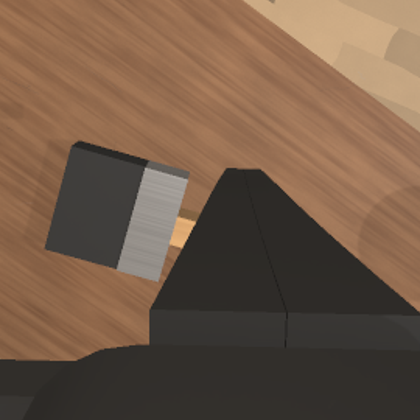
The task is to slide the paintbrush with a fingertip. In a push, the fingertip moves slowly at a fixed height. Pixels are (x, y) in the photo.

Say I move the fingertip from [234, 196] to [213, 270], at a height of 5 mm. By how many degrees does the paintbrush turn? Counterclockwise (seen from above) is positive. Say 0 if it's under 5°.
-26
